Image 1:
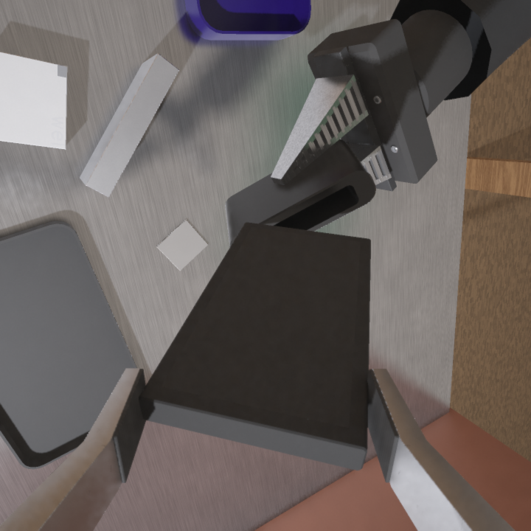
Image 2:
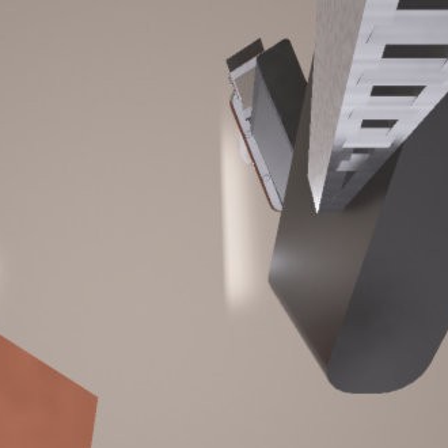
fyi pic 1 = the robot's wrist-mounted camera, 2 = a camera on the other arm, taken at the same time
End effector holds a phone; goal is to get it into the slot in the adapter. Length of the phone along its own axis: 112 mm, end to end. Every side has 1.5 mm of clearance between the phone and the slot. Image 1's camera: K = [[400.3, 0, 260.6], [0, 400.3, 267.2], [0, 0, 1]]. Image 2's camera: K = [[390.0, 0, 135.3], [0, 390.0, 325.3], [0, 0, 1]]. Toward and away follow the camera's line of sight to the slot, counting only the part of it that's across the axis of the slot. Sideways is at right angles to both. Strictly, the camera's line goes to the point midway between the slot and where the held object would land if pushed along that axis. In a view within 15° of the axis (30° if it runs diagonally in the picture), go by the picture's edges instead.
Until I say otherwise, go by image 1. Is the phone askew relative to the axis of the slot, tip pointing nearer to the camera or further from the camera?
Further
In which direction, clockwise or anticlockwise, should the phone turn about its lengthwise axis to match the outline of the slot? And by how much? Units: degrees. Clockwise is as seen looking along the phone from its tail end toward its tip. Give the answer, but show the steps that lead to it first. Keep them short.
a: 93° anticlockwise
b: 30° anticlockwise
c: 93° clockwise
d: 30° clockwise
Across its tip, its midline runs from [245, 230] to [368, 247]
Matched to the slot, that would run from [252, 257] to [365, 217]
So it's rolled about 30° clockwise
Answer: b
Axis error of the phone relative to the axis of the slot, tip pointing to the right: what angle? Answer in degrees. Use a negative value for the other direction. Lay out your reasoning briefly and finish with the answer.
Tip at [305, 238]
50 mm back along its center line: [287, 298]
If it were straight, that would be at [331, 309]
The difference has a component of 37.5 px to the left
At about 2.53 px/mm, that's 37.5 / 2.53 = 14.8 mm
Its tail end leans asin(14.8 / 50) = 17° that way, so its tip points to the right
Answer: +17
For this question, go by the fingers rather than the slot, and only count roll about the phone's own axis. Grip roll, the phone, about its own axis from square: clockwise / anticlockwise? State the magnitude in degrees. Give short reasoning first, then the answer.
Across its tip, its midline runs from [245, 230] to [368, 247]
Square in the fingers, that would run from [245, 231] to [368, 246]
So it's rolled about 1° clockwise
Answer: Clockwise, 1°
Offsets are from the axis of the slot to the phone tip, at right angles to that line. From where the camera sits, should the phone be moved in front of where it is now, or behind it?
behind
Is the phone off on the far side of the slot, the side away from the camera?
No
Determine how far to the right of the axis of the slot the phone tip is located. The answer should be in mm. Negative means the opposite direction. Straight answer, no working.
-0.5
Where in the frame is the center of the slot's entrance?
[300, 222]
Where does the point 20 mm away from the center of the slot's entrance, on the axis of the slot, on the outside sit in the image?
[308, 243]
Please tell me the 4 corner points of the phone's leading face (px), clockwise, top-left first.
[245, 222], [370, 239], [367, 255], [245, 238]
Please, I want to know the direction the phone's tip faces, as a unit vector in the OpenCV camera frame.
[0.23, -0.53, 0.82]
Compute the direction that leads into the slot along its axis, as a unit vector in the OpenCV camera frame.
[-0.13, -0.62, 0.78]
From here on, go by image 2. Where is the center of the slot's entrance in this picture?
[329, 159]
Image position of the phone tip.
[312, 147]
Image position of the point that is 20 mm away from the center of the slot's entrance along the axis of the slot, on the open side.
[302, 146]
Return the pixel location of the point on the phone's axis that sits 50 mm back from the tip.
[293, 163]
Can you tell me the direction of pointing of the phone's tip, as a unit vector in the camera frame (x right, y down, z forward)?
[-0.25, 0.29, -0.92]
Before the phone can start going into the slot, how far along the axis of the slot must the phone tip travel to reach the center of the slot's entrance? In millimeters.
19.0 mm
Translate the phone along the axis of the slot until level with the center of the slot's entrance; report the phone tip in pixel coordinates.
[340, 159]
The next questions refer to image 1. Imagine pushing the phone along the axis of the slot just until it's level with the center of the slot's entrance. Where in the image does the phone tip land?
[297, 218]
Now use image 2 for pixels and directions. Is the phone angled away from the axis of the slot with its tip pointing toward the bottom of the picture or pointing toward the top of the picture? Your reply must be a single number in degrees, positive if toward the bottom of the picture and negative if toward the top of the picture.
-9
